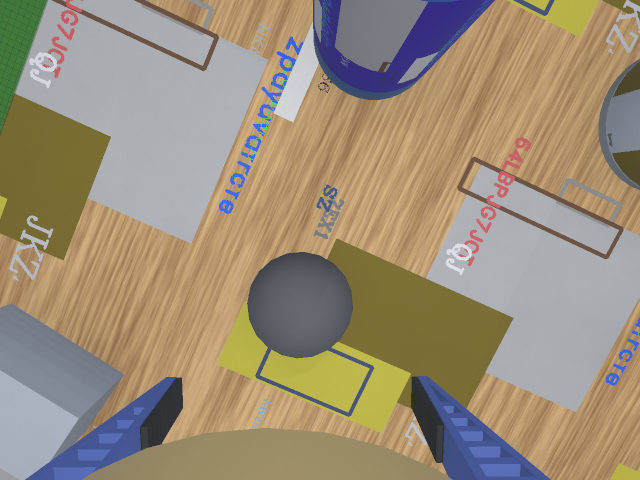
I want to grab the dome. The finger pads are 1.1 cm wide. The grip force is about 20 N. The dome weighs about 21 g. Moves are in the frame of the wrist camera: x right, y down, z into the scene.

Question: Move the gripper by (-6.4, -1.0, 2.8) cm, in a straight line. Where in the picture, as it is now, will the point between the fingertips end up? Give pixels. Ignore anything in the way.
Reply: (144, 341)

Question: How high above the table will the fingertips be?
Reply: 3.3 cm

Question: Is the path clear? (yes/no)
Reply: yes
